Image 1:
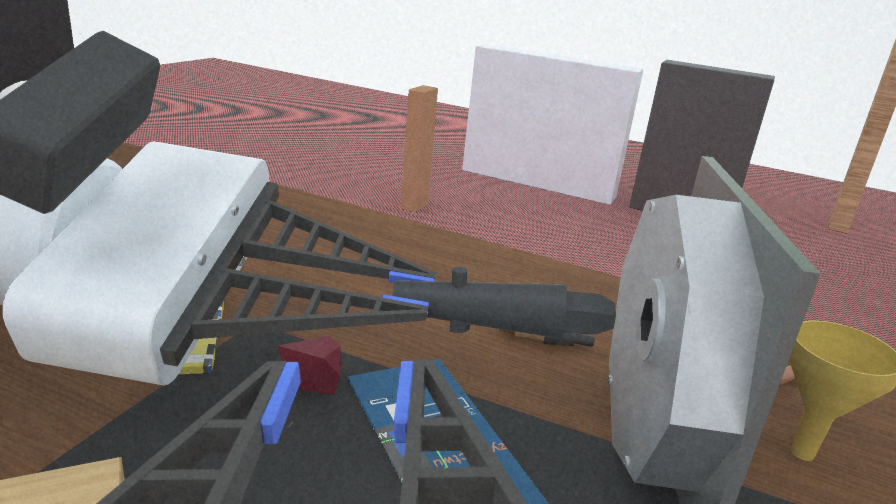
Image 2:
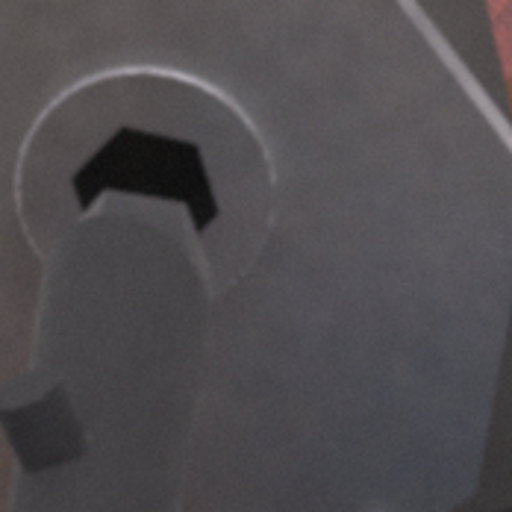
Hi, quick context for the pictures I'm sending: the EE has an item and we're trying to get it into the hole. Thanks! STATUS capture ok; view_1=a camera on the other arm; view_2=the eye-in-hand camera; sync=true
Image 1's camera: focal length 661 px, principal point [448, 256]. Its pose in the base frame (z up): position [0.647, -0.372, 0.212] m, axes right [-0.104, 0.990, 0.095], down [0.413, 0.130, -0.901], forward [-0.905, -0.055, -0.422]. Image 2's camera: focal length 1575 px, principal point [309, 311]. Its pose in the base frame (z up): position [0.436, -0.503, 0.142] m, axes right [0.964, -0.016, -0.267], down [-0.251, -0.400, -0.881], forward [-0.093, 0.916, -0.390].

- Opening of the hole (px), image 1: [646, 319]
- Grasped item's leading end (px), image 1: [613, 316]
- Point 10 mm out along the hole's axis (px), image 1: [622, 316]
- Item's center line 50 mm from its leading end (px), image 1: [494, 305]
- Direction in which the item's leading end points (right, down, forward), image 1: [0.99, 0.09, -0.07]
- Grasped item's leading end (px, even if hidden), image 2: [138, 236]
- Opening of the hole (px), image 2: [145, 196]
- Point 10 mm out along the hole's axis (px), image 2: [139, 222]
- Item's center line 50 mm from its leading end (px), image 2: [105, 438]
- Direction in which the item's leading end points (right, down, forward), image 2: [-0.03, -0.44, 0.90]
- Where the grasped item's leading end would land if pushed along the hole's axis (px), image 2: [146, 199]
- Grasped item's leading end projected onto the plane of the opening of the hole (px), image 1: [646, 320]
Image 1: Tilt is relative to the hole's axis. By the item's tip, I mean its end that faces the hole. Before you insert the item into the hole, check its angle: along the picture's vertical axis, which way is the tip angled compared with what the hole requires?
Up
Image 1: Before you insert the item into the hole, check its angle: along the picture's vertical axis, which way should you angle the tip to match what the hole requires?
Down
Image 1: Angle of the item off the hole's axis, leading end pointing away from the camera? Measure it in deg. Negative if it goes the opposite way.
-1
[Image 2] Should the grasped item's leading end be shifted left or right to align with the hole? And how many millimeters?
0 mm
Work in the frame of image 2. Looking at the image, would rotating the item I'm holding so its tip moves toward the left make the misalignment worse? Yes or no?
Yes
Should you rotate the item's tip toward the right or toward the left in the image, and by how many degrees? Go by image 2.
Toward the right, 2°
